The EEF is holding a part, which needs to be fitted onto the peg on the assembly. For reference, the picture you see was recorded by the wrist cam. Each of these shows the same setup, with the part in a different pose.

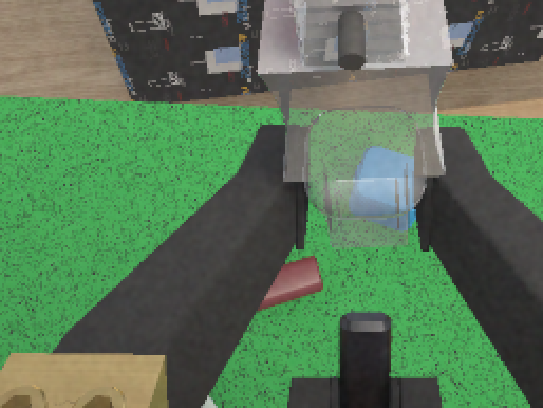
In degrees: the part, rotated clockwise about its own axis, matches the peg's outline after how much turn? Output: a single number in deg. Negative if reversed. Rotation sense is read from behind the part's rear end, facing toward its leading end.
-1

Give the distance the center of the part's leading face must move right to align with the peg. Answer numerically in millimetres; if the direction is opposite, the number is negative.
-0.2

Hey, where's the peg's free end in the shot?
(366, 316)

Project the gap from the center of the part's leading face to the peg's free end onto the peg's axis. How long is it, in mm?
23.0 mm

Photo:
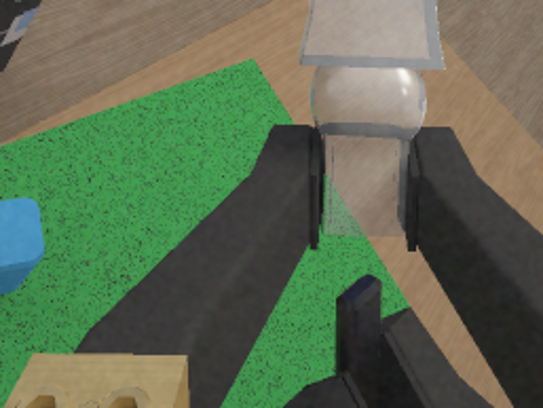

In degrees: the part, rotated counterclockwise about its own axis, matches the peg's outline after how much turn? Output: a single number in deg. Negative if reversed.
45

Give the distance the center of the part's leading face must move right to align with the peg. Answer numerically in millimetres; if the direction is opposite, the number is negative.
0.0

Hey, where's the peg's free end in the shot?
(359, 287)

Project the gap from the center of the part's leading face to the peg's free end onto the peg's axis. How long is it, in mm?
13.3 mm

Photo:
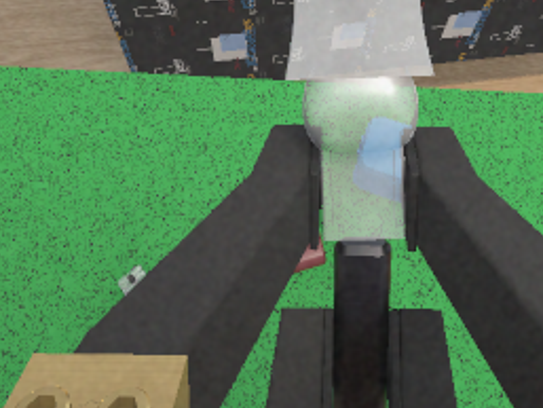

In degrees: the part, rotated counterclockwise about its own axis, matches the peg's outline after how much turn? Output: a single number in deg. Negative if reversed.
0

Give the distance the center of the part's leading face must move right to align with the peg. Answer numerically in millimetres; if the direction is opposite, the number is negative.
-0.1

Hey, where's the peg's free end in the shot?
(363, 241)

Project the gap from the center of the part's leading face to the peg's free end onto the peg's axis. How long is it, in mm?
3.9 mm

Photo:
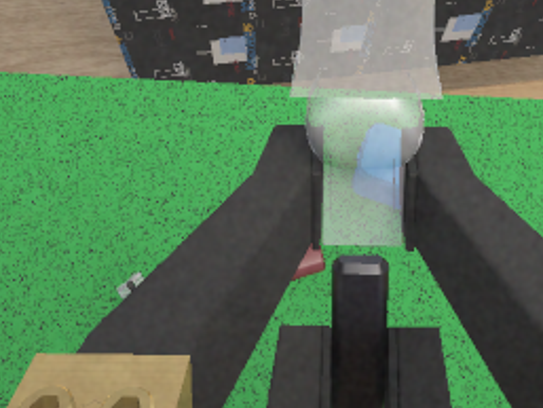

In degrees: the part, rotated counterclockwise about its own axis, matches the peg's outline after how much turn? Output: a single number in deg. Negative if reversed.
0

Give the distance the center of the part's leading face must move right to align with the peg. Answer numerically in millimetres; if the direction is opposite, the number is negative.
0.0

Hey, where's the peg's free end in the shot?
(360, 259)

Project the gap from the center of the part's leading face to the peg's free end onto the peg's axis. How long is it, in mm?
6.2 mm

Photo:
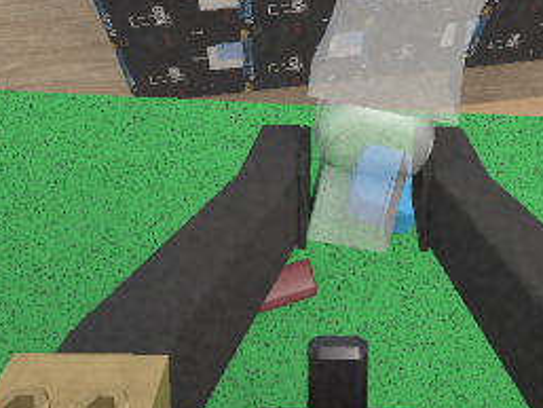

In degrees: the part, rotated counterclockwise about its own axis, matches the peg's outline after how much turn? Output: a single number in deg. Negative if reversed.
0

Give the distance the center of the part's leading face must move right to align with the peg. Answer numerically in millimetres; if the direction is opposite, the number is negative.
-1.1

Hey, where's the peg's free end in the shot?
(338, 341)

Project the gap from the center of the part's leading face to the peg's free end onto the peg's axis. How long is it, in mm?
13.7 mm
